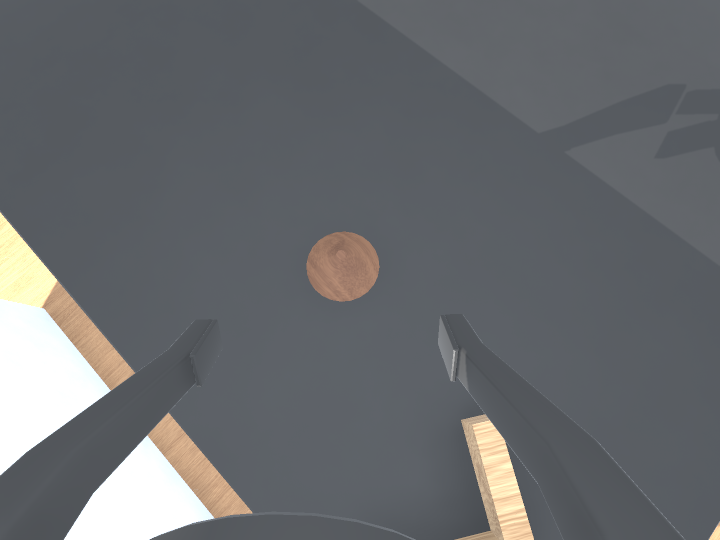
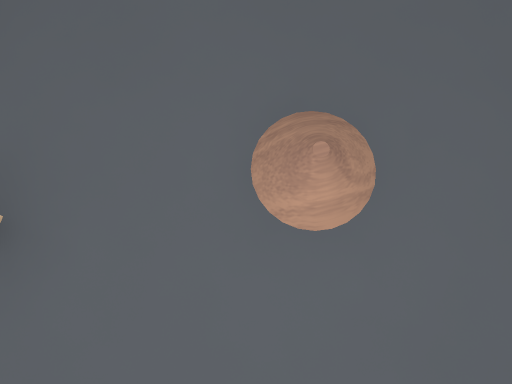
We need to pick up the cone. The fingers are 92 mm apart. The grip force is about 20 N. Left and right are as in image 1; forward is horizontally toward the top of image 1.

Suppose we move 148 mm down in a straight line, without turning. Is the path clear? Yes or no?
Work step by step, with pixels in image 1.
Path of the gripper's tip: (329, 331) to (344, 353)
Height above the table: 135 mm to -13 mm
After 132 mm, a finger hits the table at (408, 358).
Answer: No
